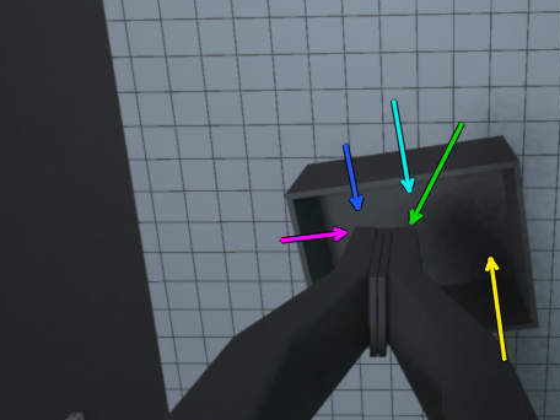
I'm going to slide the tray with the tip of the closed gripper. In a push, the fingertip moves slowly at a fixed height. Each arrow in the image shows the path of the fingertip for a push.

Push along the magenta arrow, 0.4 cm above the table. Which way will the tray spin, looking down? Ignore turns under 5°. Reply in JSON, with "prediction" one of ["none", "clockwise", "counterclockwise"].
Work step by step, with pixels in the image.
The push goes from (282, 240) to (345, 232).
In the image, it goes mostly right.
The center of mass is at (415, 235). Projected to the push's height, it's at (416, 224).
The push's line passes through the center of mass.
Pushing right, through the center of mass, slides it with almost no turn.
Answer: {"prediction": "none"}
